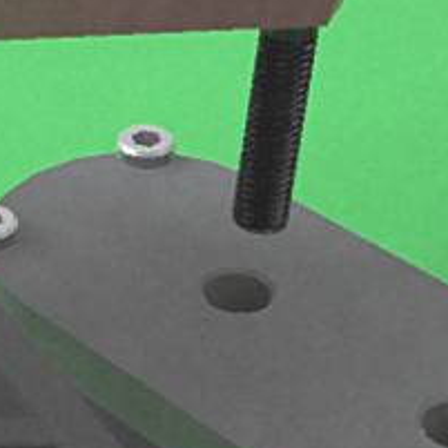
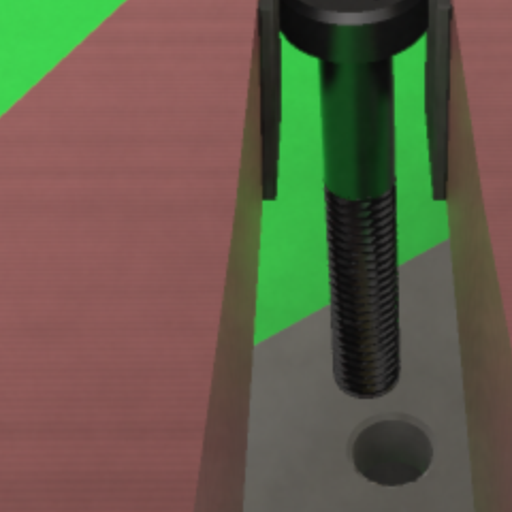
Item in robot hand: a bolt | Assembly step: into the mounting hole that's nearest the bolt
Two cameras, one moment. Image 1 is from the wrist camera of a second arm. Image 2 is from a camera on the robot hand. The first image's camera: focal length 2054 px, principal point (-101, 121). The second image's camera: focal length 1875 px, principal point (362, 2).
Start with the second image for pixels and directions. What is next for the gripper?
Swing the bolt's top 4° towards the camera, pivoting on its tip. Move the bolt 2 mm right and 2 mm towards the camera. Then slide it straight in.

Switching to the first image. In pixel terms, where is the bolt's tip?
(259, 219)

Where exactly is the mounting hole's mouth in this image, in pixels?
(237, 289)

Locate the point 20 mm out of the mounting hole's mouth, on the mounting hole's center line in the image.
(250, 128)

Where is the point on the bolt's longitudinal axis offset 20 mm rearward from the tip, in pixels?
(285, 52)

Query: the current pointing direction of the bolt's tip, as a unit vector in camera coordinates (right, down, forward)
[-0.04, 0.85, 0.52]

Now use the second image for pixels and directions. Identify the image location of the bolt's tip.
(367, 375)

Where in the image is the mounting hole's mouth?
(392, 448)

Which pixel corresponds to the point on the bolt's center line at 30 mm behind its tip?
(357, 105)

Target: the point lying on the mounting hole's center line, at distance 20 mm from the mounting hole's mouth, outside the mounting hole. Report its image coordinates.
(389, 295)

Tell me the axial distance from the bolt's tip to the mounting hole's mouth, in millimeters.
7 mm

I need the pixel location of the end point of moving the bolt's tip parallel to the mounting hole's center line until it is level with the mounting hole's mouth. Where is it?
(368, 428)

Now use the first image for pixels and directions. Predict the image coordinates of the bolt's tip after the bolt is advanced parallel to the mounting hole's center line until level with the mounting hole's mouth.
(254, 276)

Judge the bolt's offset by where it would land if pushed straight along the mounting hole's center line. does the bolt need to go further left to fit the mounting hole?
yes

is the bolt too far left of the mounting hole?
no
